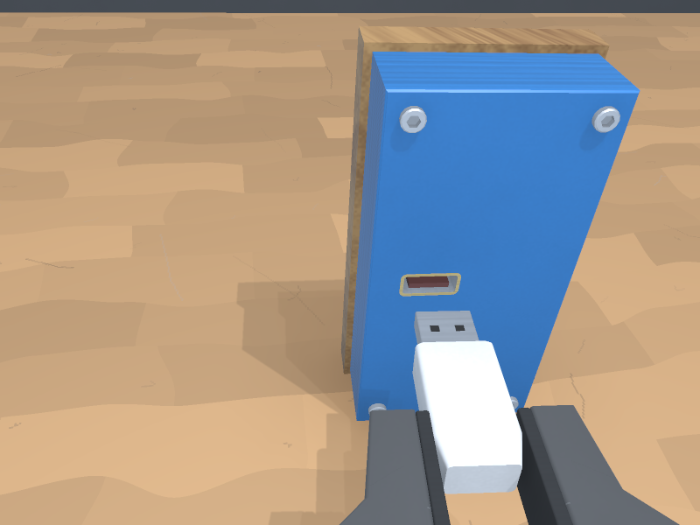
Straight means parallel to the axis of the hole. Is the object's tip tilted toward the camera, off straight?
No.
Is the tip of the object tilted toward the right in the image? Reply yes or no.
yes
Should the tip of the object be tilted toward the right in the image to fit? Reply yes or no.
no
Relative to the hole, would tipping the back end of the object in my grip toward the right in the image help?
Yes
